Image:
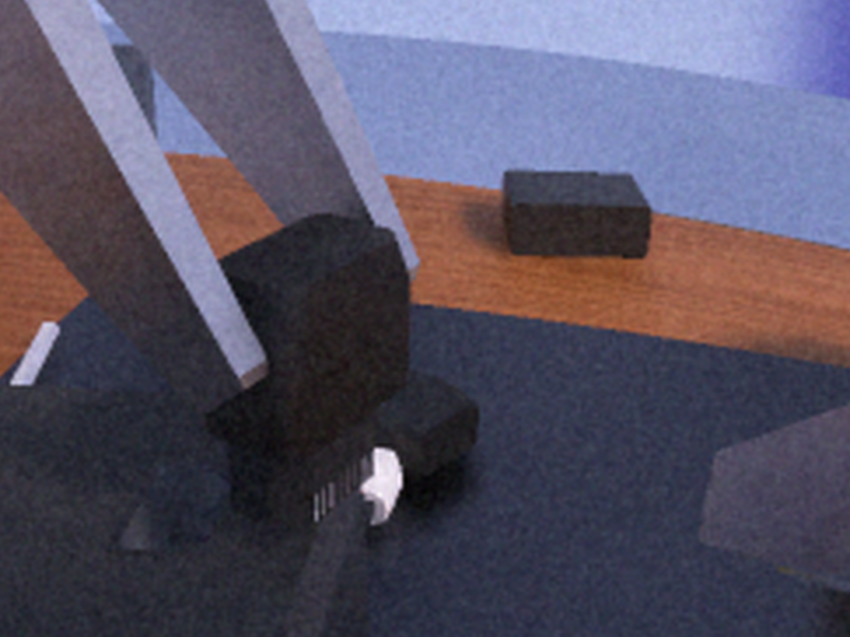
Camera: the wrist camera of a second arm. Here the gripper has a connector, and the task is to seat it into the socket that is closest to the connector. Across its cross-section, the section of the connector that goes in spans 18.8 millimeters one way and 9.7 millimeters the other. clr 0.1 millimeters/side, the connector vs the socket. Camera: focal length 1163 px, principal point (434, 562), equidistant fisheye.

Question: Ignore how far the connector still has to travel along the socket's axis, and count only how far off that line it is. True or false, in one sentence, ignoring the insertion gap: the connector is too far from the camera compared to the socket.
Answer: False, it is not too far from the camera.

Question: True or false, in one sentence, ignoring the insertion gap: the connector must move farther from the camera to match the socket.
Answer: True, it must move farther from the camera.

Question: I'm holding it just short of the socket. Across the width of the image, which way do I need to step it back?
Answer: To the left.

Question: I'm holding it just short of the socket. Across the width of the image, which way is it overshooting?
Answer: To the right.

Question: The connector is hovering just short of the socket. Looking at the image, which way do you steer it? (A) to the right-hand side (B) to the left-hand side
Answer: B

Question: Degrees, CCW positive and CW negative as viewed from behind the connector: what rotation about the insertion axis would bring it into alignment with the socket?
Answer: 25°

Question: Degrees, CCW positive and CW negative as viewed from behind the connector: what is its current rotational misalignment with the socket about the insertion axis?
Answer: -25°

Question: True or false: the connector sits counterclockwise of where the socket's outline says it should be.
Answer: False.
